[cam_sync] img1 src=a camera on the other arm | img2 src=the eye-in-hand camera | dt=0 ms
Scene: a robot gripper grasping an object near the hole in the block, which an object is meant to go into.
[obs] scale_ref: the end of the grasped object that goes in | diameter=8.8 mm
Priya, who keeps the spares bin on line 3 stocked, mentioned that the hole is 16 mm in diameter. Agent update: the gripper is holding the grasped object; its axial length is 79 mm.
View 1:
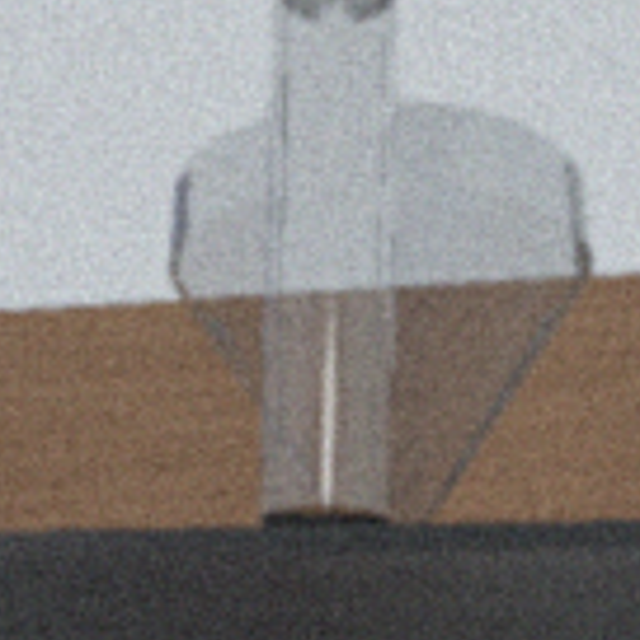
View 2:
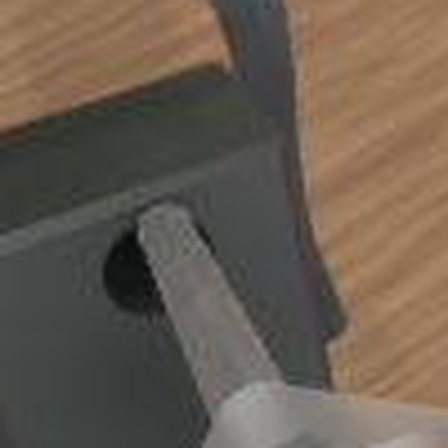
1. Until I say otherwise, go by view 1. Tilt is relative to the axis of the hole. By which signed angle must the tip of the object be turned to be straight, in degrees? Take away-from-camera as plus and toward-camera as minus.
+3°
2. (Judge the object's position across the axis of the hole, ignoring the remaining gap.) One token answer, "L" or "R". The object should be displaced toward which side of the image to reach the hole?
R
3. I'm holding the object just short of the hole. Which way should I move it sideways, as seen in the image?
Right.
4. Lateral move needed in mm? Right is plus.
2.2 mm
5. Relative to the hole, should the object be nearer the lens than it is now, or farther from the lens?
Farther
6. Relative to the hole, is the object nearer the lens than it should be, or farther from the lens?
Nearer
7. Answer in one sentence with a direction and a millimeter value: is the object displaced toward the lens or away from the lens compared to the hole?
It is displaced 6.6 mm toward the lens.
